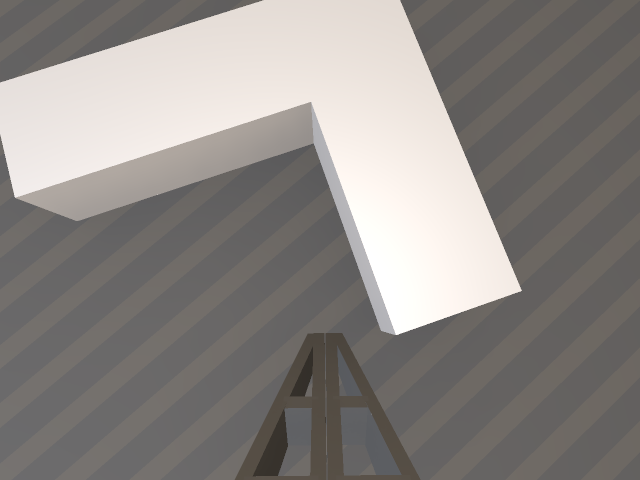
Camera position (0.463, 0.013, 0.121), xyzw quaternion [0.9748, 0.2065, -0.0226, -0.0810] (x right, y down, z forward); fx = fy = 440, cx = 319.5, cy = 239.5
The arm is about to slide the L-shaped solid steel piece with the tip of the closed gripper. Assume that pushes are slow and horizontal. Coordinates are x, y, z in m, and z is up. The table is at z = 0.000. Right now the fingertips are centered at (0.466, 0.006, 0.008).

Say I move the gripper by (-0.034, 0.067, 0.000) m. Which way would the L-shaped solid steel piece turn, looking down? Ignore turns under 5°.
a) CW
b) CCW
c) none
b

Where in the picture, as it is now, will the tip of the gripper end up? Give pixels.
(309, 66)

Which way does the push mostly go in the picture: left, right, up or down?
up
